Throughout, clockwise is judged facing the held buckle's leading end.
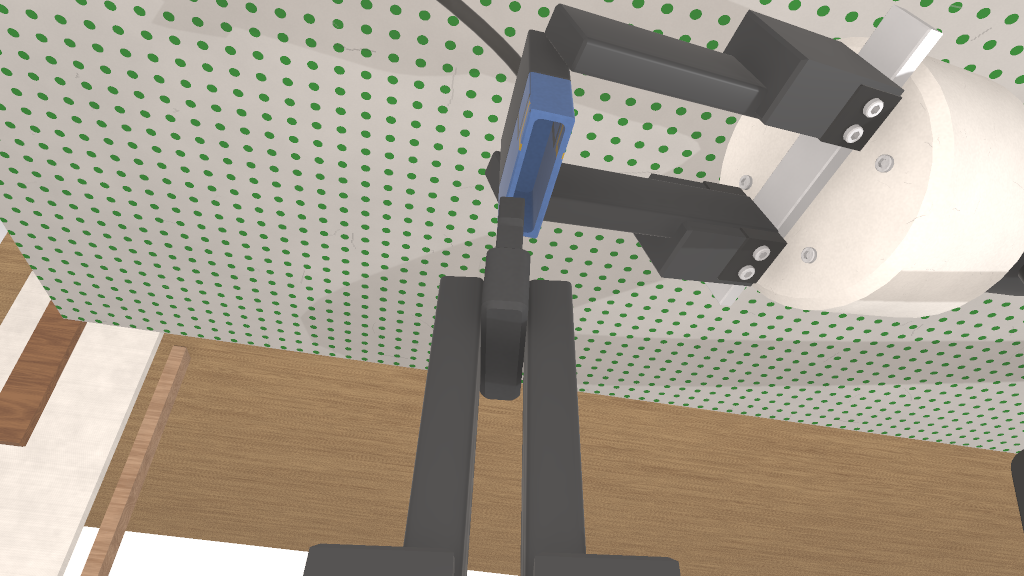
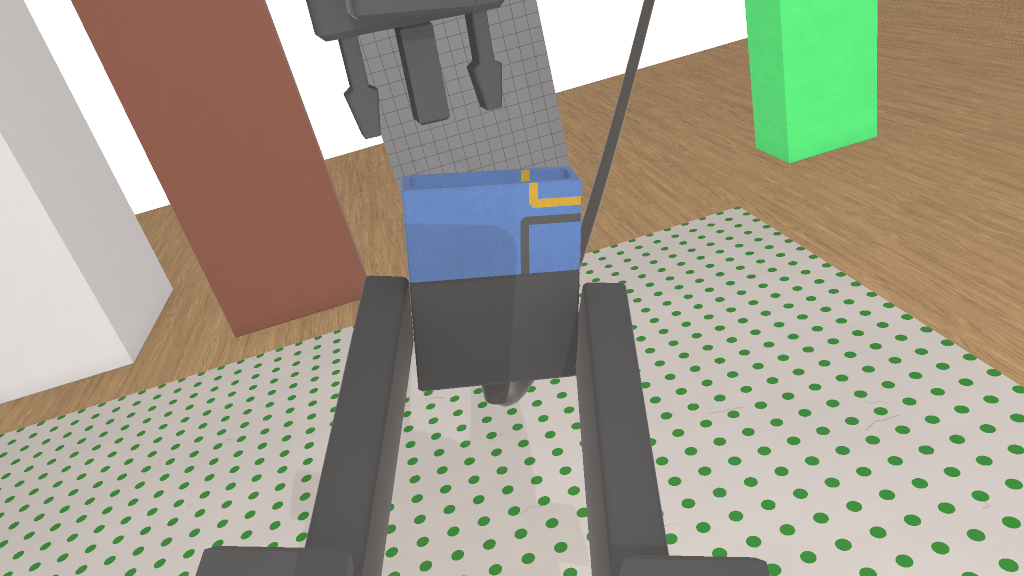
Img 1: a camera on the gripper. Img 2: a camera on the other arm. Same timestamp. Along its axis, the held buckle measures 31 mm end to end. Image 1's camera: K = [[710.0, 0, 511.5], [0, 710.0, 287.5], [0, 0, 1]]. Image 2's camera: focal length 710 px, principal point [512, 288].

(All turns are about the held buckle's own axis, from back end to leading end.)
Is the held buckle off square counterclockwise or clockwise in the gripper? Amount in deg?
0°
